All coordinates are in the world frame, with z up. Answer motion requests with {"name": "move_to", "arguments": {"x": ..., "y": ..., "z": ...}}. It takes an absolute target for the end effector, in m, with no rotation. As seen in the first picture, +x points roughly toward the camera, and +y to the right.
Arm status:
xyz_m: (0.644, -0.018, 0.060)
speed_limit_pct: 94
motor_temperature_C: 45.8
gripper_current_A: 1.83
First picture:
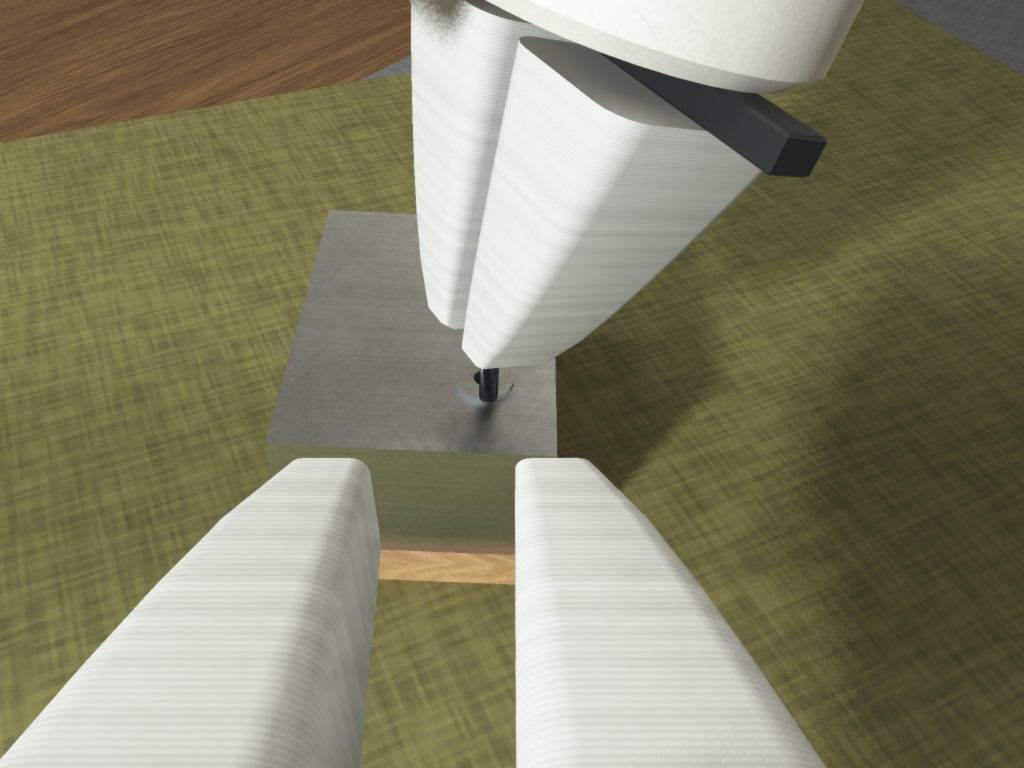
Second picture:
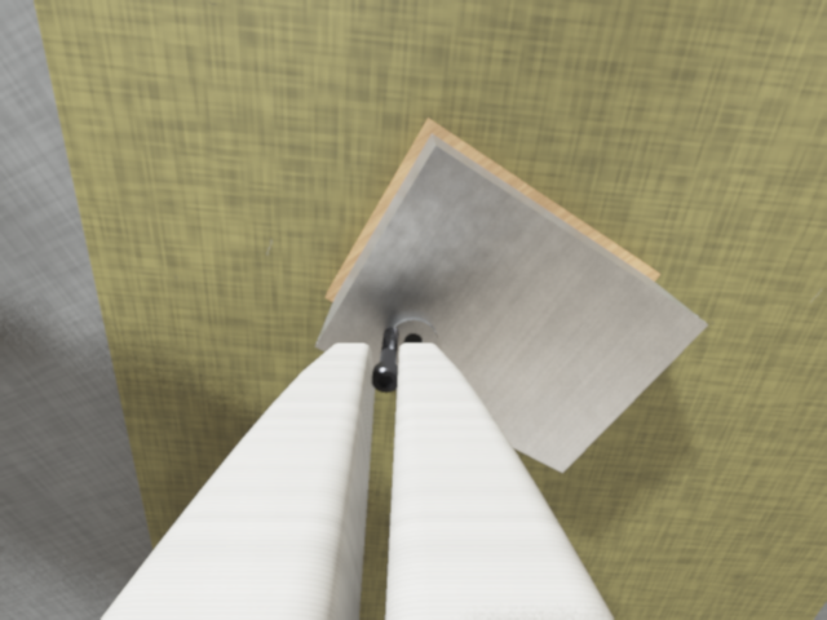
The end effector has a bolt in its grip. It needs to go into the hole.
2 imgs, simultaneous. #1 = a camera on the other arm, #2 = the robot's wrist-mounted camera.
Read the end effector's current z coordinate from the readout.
0.060 m
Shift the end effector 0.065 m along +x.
{"name": "move_to", "arguments": {"x": 0.709, "y": -0.018, "z": 0.060}}
